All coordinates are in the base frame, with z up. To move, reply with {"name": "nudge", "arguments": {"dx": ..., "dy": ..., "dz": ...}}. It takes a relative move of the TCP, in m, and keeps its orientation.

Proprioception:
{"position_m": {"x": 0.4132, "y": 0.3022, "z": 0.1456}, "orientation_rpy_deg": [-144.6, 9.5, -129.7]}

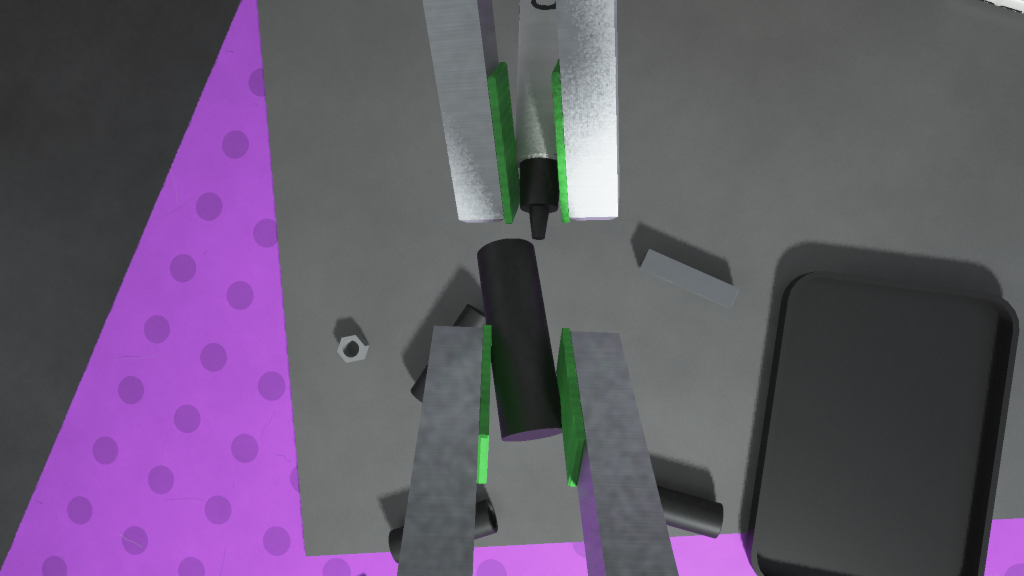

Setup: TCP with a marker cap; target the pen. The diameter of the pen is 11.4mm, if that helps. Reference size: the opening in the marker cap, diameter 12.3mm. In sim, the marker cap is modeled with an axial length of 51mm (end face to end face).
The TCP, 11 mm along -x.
{"name": "nudge", "arguments": {"dx": -0.0110, "dy": 0.0000, "dz": 0.0000}}
